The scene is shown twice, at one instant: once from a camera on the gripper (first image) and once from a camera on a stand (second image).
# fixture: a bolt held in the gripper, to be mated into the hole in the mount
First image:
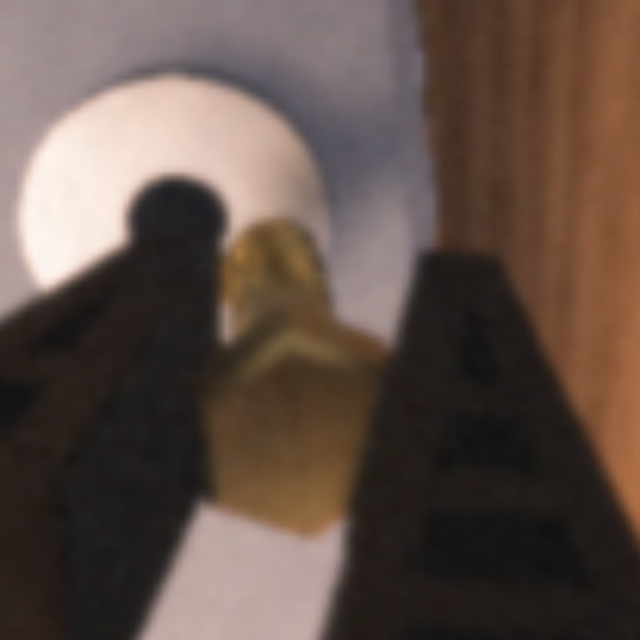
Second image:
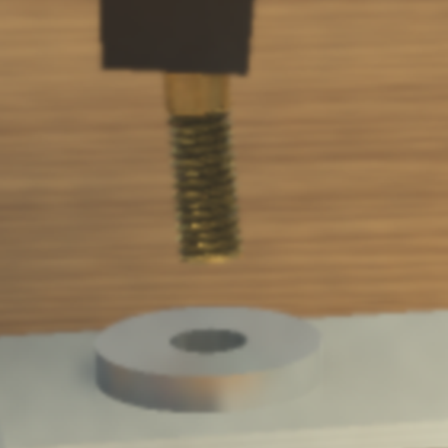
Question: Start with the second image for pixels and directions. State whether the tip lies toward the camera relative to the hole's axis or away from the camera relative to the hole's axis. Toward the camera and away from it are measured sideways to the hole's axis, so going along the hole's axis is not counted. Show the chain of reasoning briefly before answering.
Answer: The second image: tip at [211, 257], hole at [209, 340]
The first image: tip at [273, 259], hole at [177, 222]
Let g be the gap along the axis, d the offset away from the second image's camera, and s the offset to the right in the second image
s ≈ 0.3 mm
In the second image it looks 7.4 mm out along the axis: 0.95 g + 0.31 d = 7.4
In the first image it looks 6.4 mm across the axis (right is positive): 0.94 d + 0.35 s = 6.4
Solving: g = 5.6 mm, d = 6.7 mm
Answer: Away
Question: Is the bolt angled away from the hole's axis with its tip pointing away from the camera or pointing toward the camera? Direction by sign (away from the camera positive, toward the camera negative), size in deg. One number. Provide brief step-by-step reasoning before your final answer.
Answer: If it were straight, the bolt would be seen about 73° from end-on
It's seen about 80° from end-on
Its rear end leans 80 - 73 = 7° away from the camera, so its tip points toward the camera
Answer: -7
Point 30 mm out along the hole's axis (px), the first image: [90, 437]
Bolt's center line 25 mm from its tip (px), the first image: [298, 419]
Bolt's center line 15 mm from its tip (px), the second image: [197, 90]
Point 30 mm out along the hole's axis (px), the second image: [200, 9]
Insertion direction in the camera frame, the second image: [-0.03, 0.95, 0.30]
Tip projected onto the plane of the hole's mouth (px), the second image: [212, 317]
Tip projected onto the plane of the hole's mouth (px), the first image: [280, 228]
